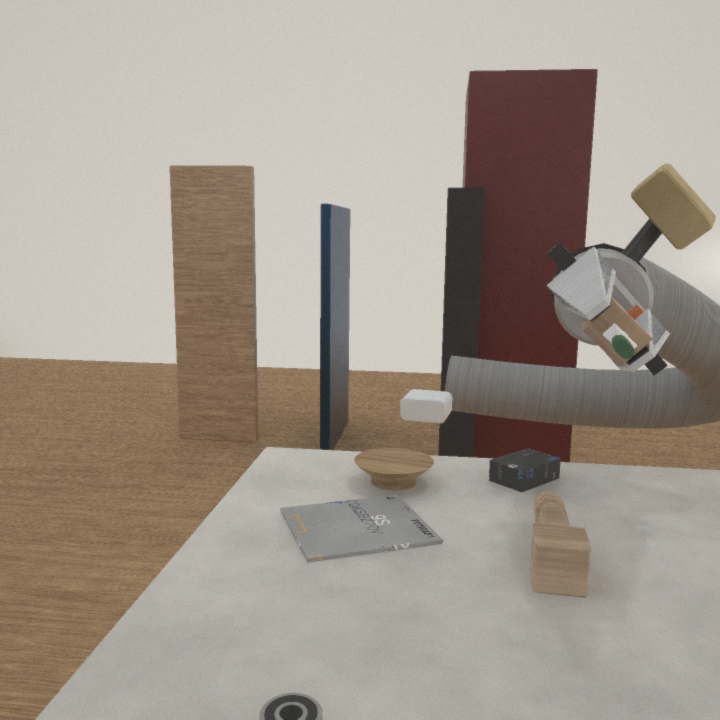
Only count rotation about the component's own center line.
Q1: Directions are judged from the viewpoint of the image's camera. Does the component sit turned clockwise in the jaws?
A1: No
